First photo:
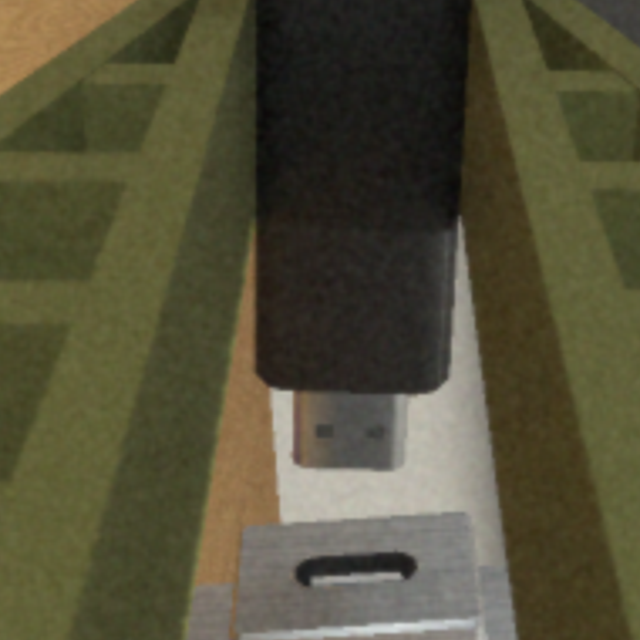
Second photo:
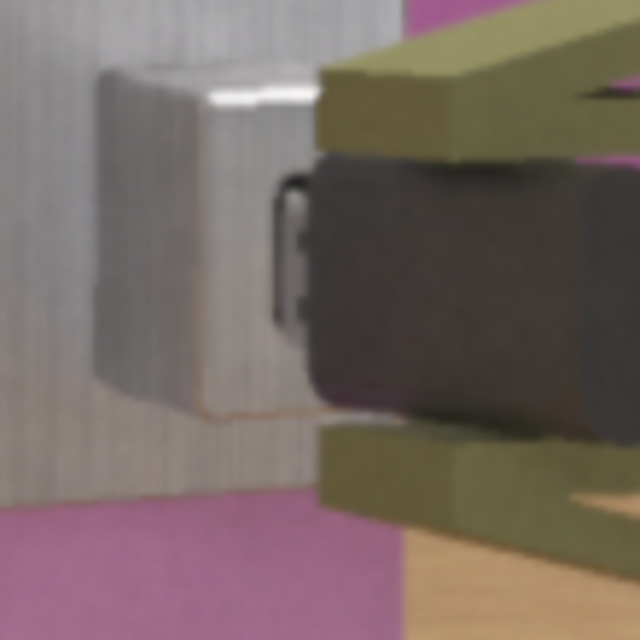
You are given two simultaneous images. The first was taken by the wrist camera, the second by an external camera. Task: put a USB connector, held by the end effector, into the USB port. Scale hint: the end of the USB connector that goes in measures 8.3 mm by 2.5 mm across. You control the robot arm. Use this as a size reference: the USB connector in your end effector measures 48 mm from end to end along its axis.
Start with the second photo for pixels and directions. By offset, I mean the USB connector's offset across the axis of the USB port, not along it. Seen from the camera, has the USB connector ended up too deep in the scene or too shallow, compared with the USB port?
Too shallow
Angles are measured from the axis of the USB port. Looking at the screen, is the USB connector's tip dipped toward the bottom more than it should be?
Yes
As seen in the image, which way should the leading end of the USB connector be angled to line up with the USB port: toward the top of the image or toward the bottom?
top
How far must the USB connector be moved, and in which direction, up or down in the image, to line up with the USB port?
1 mm up
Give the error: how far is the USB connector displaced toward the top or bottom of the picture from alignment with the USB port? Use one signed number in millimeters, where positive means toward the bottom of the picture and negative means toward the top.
+1 mm
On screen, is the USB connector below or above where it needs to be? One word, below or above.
below
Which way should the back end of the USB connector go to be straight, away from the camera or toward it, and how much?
Away from the camera, 7 degrees.
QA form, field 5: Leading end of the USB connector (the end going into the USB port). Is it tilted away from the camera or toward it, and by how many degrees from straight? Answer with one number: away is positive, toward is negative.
7°
